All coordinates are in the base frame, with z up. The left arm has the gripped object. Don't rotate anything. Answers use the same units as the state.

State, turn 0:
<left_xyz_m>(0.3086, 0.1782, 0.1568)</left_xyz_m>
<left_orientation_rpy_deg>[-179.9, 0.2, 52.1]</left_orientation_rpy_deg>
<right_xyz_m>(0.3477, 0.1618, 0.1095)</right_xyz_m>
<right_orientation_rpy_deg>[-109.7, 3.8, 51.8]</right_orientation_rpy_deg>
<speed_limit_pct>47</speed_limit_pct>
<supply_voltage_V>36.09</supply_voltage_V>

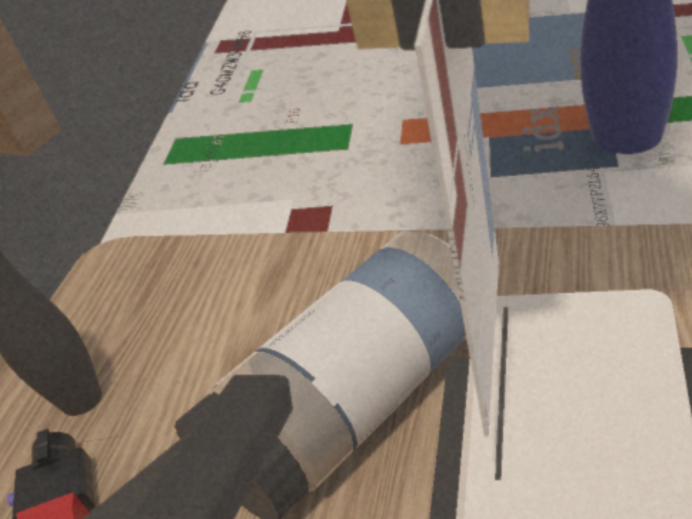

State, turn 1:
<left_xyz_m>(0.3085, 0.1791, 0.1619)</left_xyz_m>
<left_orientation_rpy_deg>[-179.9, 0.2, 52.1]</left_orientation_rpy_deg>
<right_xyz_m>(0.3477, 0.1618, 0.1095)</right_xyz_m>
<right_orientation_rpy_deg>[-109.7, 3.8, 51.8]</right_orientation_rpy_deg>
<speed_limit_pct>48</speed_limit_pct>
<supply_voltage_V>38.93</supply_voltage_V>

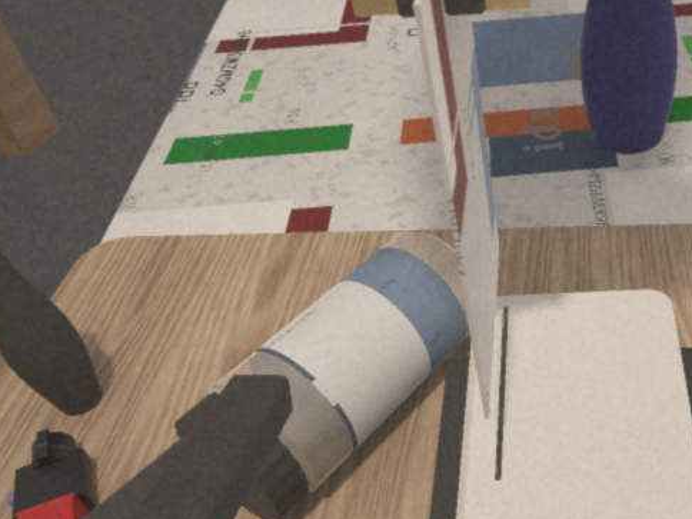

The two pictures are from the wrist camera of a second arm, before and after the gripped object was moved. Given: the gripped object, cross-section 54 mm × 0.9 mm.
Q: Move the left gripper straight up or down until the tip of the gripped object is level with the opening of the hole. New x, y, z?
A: (0.3085, 0.1791, 0.1405)

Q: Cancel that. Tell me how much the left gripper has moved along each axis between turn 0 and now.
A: (-0.0001, 0.0009, 0.0051)

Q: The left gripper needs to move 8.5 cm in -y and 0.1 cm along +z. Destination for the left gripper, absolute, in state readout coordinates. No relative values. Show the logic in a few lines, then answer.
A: Now at (0.3085, 0.1791, 0.1619)
Move by (0.0000, -0.0850, 0.0010)
x: 0.3085 + 0.0000 = 0.3085
y: 0.1791 - 0.0850 = 0.0941
z: 0.1619 + 0.0010 = 0.1629
So: (0.3085, 0.0941, 0.1629)
